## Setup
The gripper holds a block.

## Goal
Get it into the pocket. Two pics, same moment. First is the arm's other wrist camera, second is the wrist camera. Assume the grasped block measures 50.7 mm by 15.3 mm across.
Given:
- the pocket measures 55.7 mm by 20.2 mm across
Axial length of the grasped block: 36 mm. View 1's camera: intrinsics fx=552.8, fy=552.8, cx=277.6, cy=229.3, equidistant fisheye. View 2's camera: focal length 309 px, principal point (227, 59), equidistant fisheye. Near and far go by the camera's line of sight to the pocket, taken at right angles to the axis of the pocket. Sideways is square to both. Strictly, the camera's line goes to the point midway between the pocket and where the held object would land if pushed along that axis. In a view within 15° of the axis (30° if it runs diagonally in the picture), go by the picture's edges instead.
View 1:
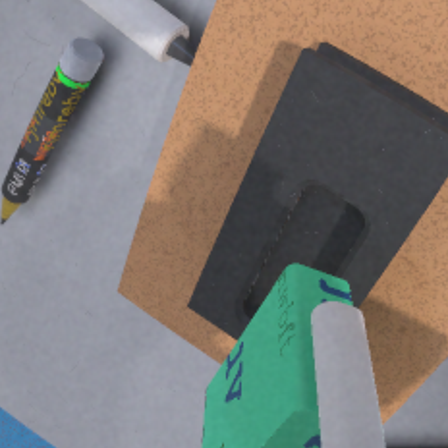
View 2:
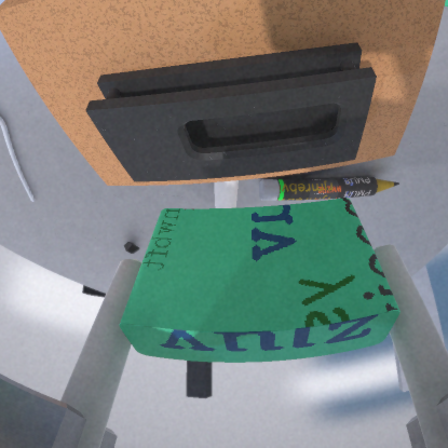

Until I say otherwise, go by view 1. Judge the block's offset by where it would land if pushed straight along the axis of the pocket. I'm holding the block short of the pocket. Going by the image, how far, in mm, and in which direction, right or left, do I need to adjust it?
6 mm, left
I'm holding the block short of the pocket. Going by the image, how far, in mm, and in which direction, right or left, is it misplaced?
6 mm, right
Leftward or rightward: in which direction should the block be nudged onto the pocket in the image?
Leftward
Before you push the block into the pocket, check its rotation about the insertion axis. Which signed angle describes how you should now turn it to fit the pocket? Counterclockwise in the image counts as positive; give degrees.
+3.3°
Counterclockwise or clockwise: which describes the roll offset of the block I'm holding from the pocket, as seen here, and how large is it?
Clockwise, 3.3°.
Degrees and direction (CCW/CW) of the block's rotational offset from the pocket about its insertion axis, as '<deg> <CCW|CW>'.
3.3 CW
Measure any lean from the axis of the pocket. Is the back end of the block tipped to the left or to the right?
right
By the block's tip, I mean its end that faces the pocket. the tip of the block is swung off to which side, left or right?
left
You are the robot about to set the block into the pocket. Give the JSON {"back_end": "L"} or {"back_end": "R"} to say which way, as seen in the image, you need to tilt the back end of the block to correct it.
{"back_end": "L"}
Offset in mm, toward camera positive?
5 mm
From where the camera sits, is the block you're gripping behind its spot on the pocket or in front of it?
In front
